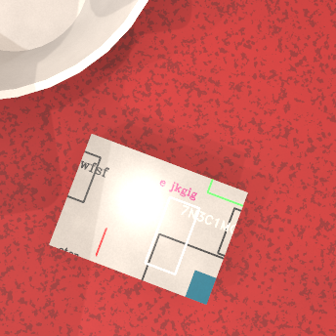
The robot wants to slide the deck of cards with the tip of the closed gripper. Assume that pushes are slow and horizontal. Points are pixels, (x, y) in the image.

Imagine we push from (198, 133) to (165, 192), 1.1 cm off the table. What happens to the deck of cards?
It slides along with almost no turn.
